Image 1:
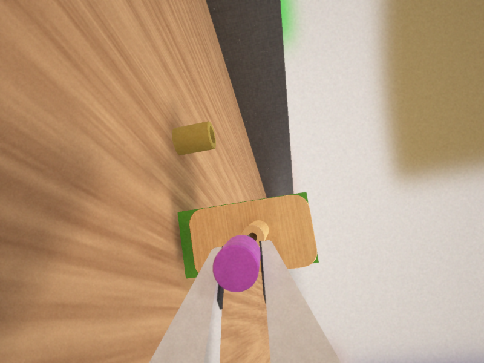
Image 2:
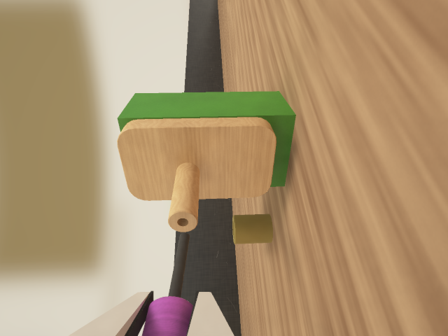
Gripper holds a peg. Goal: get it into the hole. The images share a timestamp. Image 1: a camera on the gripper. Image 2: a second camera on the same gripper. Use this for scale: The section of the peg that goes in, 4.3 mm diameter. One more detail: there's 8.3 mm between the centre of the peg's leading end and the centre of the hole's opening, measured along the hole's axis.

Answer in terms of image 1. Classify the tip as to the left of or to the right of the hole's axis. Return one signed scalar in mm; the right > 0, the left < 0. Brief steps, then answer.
Tip at (247, 239), hole at (252, 237)
Gap along the axis ≈ 8.3 mm
Pushed straight in, it lands at (249, 237)
Its miss has a component of 2.7 px to the left
Scale that way ≈ 1.78 px/mm
Offset = 2.7 / 1.78 = 1.5 mm
=> -1.5
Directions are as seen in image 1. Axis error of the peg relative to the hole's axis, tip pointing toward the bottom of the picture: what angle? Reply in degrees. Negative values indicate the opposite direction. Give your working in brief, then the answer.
Tip at (247, 239)
50 mm back along its center line: (237, 265)
If it were straight, that would be at (228, 259)
The difference has a component of 5.4 px toward the bottom of the picture
At about 2.98 px/mm, that's 5.4 / 2.98 = 1.8 mm
Its rear end leans asin(1.8 / 50) = 2° that way, so its tip points toward the top of the picture
=> -2
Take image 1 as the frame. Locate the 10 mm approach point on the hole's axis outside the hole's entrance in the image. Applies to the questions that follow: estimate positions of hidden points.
(250, 239)
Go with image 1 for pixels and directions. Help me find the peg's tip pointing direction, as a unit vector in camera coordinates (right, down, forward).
[0.09, 0.04, 0.99]
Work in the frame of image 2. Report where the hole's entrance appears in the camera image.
(182, 222)
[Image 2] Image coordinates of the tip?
(184, 236)
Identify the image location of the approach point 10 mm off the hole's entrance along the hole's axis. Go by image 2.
(181, 239)
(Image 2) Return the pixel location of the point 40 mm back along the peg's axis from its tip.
(168, 331)
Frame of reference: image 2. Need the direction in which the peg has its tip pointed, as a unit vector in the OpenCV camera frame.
[0.00, -0.52, 0.86]
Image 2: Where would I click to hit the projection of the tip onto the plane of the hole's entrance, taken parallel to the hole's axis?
(186, 222)
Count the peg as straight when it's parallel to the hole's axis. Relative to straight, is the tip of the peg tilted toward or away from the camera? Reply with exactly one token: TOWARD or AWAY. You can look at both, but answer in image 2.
AWAY
